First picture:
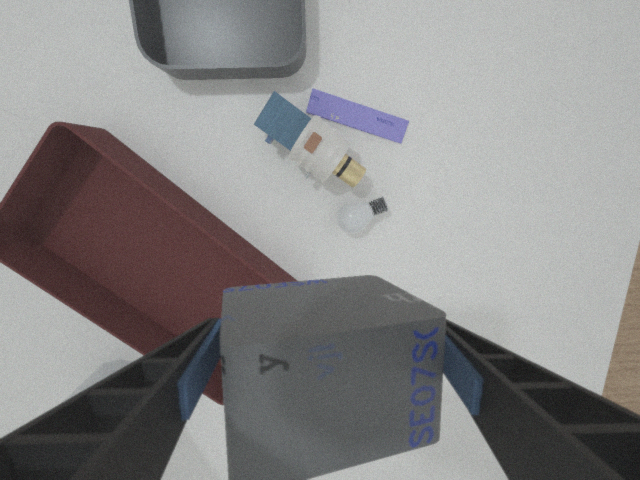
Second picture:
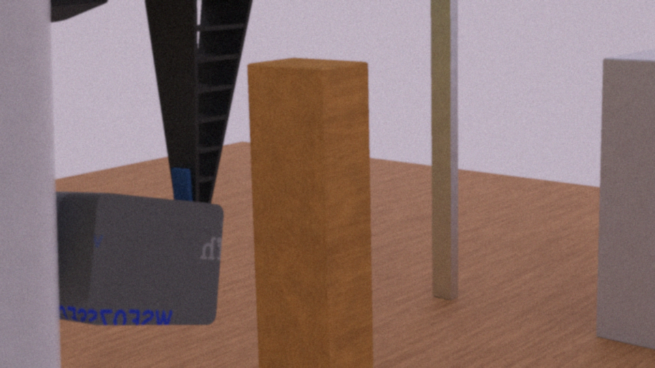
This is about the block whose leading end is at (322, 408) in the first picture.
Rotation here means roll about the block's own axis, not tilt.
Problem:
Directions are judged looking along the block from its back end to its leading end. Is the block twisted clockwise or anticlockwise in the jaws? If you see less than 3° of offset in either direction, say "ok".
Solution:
Anticlockwise

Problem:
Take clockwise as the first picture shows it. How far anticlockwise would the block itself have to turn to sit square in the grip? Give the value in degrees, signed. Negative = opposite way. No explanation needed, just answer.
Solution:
-14.9
